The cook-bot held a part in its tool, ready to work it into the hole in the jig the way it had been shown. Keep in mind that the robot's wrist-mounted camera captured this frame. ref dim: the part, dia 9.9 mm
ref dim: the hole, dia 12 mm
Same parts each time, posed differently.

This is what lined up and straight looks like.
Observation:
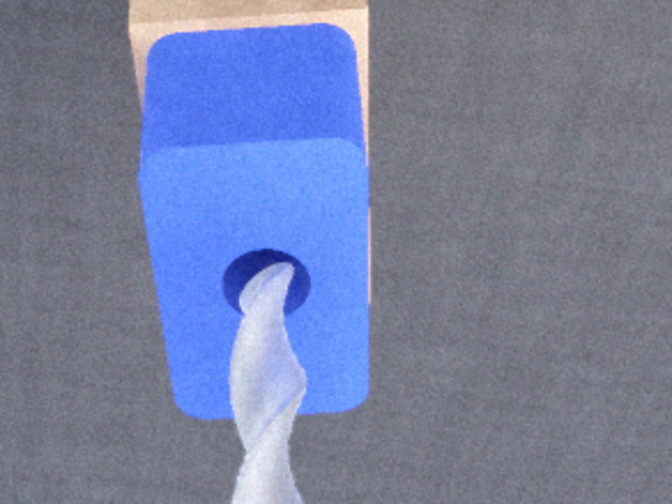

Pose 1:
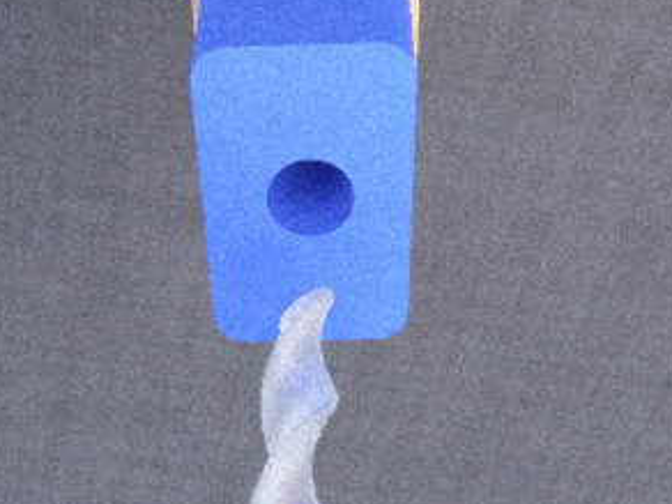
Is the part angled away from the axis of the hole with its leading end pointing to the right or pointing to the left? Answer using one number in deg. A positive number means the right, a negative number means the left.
2.6

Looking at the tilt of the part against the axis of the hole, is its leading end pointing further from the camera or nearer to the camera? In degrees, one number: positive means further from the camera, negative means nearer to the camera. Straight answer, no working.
2.5

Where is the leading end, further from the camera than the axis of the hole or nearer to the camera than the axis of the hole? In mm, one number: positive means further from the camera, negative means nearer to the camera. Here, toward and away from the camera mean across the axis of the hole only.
10
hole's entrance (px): (310, 198)
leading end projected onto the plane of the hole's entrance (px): (307, 260)

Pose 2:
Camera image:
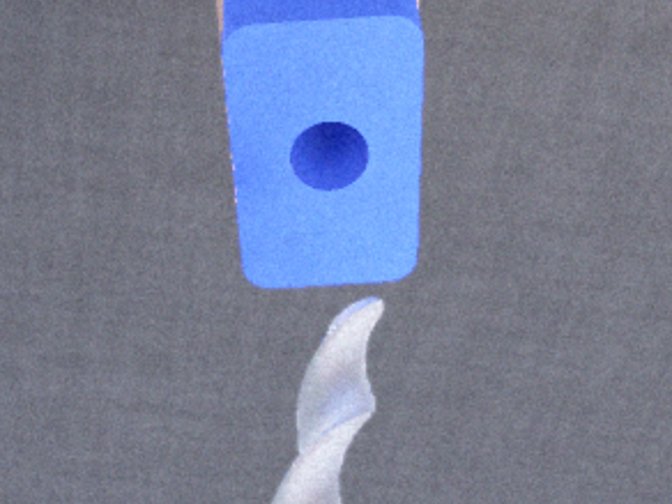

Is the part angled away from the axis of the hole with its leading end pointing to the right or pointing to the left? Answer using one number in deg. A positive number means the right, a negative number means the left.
10.4

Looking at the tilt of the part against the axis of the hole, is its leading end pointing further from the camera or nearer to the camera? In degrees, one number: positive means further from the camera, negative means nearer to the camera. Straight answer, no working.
6.9

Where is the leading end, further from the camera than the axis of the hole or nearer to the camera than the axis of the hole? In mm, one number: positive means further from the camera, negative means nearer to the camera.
1
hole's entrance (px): (329, 156)
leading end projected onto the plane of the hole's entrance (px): (342, 162)

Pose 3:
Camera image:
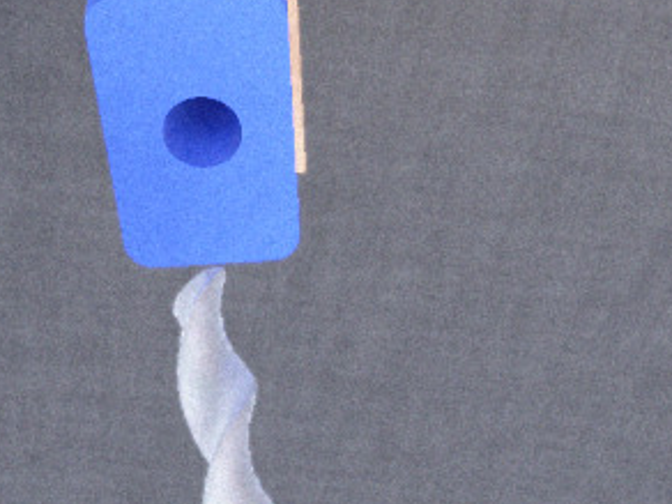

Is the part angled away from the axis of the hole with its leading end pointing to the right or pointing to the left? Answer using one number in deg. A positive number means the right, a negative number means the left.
-8.0

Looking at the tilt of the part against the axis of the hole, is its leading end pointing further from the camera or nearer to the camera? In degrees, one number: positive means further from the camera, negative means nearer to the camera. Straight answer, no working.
1.0

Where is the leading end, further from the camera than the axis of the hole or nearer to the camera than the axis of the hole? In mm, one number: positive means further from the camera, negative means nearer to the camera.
0
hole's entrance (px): (202, 132)
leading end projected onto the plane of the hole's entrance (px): (202, 130)

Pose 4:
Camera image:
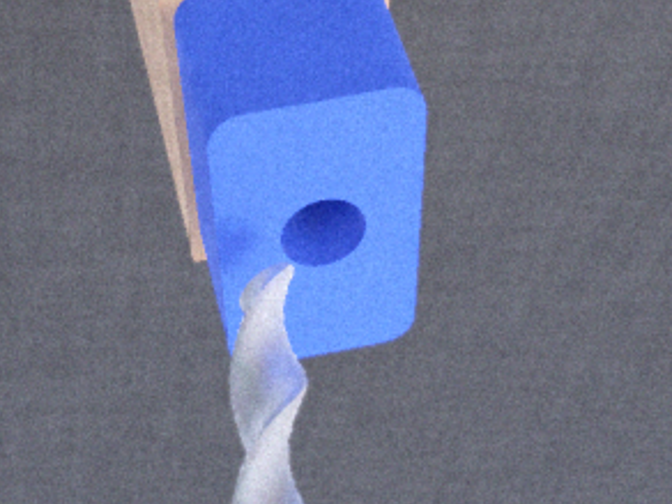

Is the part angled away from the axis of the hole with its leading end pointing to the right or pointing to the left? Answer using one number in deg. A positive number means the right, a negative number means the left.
9.0

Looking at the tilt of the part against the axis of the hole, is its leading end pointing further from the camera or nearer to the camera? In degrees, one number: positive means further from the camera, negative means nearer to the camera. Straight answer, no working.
8.0
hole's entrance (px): (323, 233)
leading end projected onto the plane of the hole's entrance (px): (254, 245)

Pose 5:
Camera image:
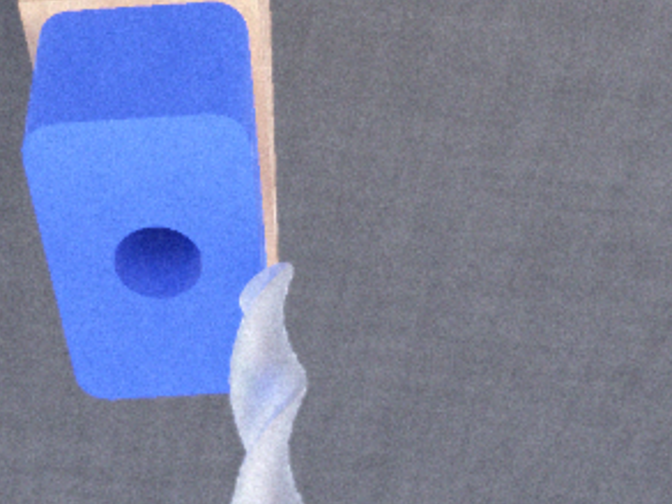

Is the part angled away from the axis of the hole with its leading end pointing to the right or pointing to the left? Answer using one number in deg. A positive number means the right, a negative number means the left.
0.0

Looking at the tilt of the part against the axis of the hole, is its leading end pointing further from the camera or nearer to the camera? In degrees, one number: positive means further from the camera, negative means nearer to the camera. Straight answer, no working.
0.0

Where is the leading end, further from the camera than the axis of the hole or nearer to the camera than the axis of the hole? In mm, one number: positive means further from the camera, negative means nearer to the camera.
1
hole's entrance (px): (158, 263)
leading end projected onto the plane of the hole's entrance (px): (265, 271)

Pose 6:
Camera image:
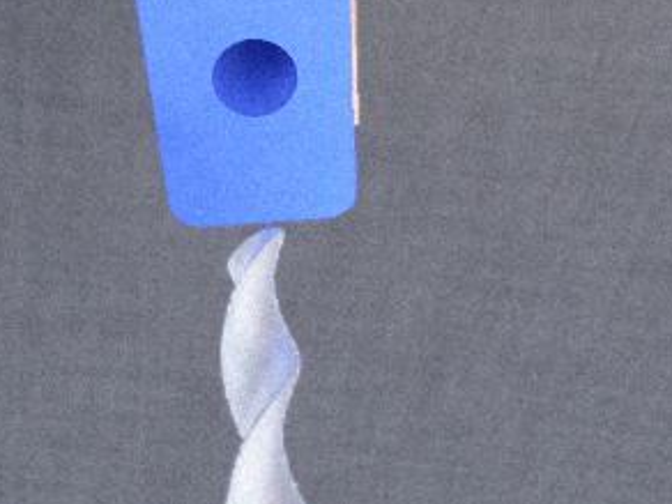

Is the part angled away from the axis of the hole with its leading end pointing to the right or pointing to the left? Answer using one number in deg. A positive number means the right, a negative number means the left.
-1.2

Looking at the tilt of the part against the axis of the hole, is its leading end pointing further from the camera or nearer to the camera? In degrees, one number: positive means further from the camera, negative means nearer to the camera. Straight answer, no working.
-6.0

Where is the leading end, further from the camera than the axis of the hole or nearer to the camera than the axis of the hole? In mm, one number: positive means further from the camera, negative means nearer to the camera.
5
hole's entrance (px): (254, 78)
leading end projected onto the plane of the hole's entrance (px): (253, 113)

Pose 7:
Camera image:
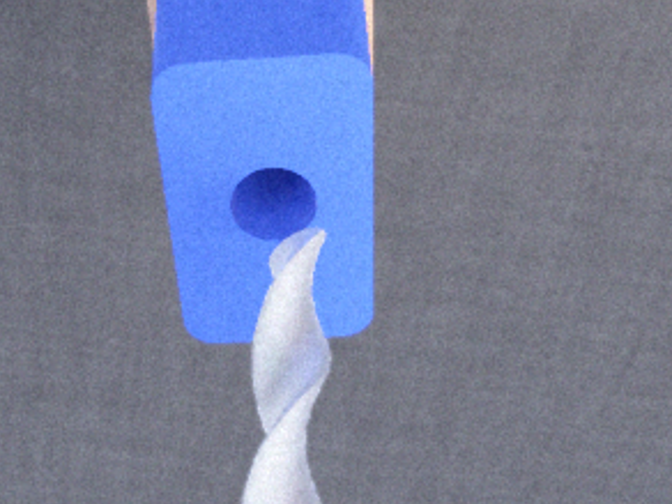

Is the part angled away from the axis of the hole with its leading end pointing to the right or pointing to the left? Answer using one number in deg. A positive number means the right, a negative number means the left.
4.0

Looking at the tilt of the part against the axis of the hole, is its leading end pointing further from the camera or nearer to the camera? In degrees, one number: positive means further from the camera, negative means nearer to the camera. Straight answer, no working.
-7.0

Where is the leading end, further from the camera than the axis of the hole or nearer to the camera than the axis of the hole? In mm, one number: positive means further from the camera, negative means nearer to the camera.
-3
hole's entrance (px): (273, 205)
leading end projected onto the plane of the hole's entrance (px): (294, 185)
